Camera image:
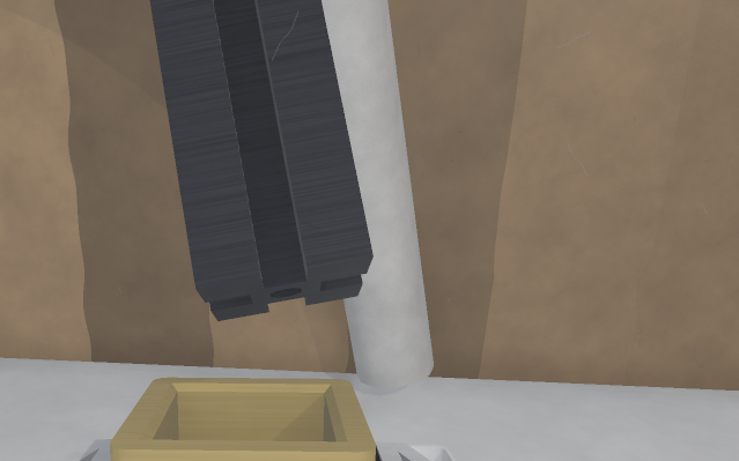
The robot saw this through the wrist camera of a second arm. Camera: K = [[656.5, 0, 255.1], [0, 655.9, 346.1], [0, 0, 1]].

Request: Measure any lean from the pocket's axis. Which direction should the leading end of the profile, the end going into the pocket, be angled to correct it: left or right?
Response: left
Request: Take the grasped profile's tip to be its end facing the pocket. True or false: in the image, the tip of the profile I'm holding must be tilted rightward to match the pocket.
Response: False
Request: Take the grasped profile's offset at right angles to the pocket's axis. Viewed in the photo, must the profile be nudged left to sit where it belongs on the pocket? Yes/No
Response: Yes
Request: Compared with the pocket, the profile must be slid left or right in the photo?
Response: Left
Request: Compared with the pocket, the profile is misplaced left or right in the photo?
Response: Right
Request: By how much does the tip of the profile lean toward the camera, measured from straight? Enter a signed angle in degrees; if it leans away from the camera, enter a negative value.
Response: 21.4°
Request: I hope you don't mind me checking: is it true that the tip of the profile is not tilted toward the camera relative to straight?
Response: No
